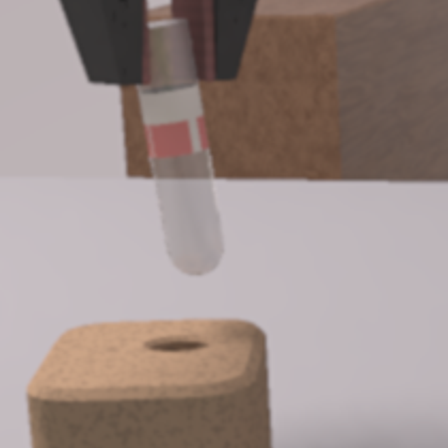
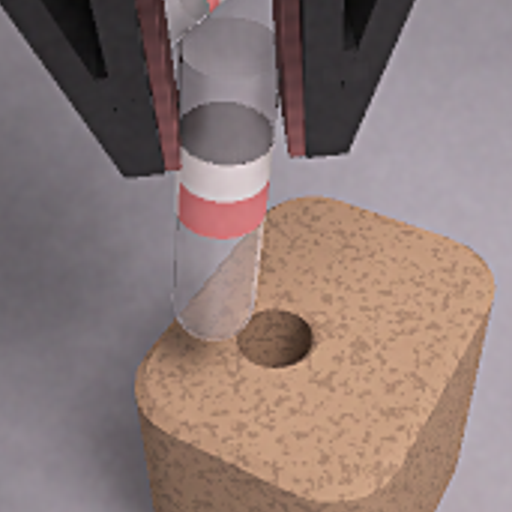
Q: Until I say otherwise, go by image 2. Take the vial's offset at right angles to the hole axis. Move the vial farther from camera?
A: Yes
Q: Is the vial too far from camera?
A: No
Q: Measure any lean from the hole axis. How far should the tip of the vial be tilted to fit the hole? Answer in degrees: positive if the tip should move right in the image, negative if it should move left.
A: +5.1°
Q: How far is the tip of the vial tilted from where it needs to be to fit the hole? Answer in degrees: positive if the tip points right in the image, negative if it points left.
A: -5.1°
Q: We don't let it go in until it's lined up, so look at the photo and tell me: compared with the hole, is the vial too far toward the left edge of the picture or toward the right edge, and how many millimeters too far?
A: Toward the left edge, 8.7 mm
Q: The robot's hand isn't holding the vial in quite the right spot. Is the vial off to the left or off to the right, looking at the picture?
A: It's off to the left.
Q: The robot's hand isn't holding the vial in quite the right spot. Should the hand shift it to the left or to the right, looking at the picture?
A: It should shift it to the right.
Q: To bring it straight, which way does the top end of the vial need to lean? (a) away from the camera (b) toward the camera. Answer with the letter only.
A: a
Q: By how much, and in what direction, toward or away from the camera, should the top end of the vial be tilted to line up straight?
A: 3.1° away from the camera
